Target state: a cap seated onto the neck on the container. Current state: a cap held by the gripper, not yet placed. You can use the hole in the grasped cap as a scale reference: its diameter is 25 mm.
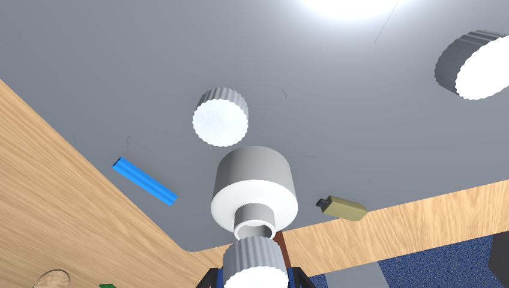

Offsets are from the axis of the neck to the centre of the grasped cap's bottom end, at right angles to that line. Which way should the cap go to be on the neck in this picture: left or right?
right
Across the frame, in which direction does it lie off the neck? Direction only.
left
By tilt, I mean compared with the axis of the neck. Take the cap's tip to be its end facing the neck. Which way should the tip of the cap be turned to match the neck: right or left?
Right
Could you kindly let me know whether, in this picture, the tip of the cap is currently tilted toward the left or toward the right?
The tip is tilted toward the left.
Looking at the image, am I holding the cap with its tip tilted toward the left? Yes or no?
Yes
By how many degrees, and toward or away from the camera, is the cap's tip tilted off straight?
8 degrees, away from the camera.
